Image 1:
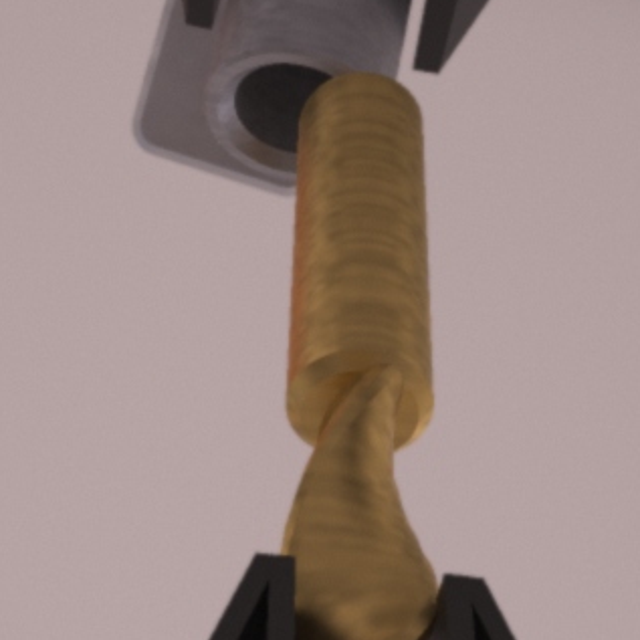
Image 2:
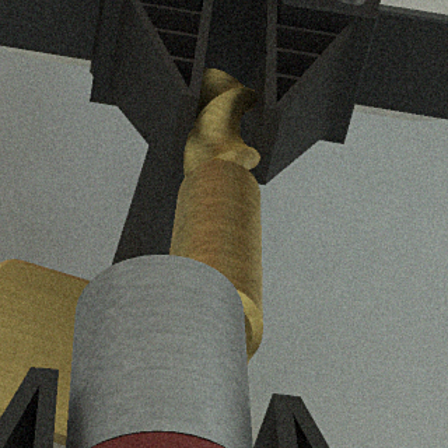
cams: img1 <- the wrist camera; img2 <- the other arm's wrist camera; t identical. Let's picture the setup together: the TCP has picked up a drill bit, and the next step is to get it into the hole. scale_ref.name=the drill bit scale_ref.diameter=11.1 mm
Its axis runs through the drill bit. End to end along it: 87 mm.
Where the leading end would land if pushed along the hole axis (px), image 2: (210, 346)
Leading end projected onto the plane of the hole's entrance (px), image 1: (363, 106)
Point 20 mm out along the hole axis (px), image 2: (159, 193)
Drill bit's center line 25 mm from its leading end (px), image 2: (216, 239)
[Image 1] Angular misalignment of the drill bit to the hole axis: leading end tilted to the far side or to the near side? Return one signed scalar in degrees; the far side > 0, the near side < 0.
16
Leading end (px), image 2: (210, 334)
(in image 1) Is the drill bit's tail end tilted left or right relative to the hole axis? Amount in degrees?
6° right
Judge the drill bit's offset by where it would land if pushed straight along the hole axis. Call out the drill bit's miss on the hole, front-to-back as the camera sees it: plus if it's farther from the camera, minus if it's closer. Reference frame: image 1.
-3.8 mm
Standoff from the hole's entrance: 0.0017 m
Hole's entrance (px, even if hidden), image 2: (159, 315)
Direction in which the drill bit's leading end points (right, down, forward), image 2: [-0.15, 0.53, -0.83]
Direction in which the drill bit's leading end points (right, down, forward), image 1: [0.06, -0.76, 0.65]
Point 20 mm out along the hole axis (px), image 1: (253, 294)
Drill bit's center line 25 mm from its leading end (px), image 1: (359, 296)
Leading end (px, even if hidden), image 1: (360, 120)
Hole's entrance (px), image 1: (293, 120)
